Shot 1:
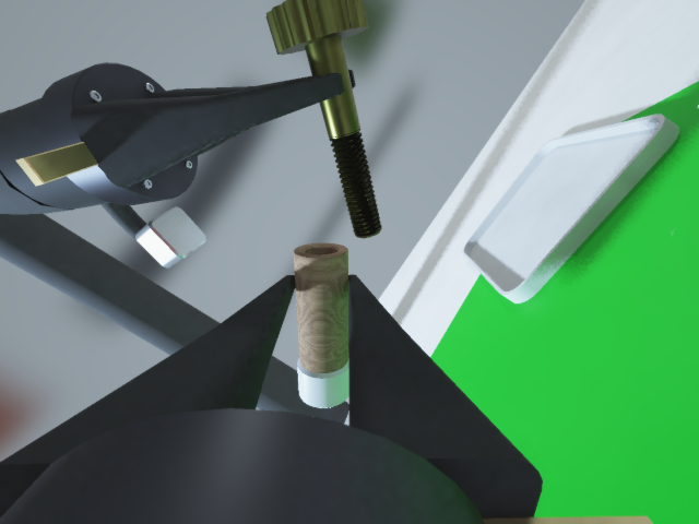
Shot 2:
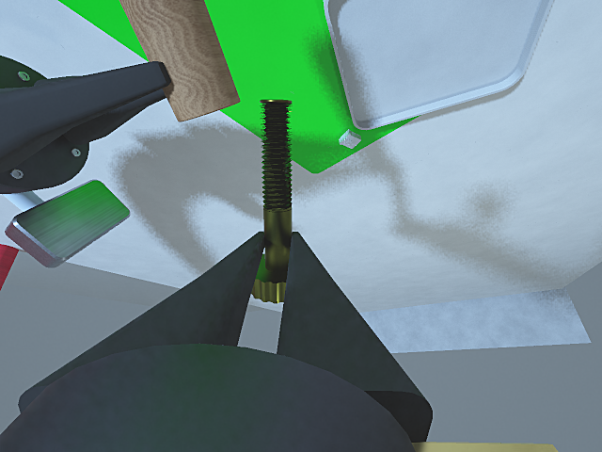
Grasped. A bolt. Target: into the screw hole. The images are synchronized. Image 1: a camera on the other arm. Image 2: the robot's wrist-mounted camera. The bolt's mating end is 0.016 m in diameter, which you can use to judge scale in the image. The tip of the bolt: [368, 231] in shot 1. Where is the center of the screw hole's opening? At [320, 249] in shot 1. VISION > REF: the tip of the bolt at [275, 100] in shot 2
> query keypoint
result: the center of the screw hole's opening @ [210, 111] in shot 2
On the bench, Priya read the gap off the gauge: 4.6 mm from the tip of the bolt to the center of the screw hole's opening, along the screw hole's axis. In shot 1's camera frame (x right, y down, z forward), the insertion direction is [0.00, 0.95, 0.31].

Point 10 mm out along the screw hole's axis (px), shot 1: [320, 229]
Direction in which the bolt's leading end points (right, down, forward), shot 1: [0.24, 0.83, 0.51]
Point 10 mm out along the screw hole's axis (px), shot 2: [220, 135]
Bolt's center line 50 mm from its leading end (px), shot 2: [277, 202]
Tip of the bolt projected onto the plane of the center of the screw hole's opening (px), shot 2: [272, 89]
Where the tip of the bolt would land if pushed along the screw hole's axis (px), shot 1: [368, 239]

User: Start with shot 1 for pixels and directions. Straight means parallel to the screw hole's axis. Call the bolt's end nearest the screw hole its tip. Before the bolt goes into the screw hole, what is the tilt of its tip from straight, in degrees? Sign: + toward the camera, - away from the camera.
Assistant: -13°

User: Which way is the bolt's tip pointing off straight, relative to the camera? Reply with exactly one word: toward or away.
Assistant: away

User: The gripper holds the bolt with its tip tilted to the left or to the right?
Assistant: The tip is tilted to the right.

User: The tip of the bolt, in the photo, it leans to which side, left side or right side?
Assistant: right

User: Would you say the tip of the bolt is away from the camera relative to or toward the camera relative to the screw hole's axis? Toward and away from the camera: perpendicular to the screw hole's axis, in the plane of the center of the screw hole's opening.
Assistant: Away
